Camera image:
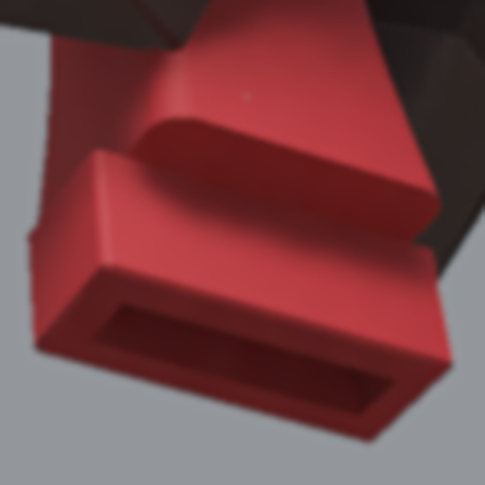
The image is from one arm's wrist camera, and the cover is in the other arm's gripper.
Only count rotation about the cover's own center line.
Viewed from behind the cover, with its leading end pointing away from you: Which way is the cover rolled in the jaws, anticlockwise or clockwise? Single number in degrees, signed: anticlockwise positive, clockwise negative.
-30.9
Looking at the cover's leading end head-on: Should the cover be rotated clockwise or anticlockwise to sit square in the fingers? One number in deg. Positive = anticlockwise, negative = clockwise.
-30.9
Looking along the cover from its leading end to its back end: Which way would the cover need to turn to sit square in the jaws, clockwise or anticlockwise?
clockwise
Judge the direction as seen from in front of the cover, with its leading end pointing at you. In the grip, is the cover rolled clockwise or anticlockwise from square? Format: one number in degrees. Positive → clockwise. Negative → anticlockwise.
-30.9
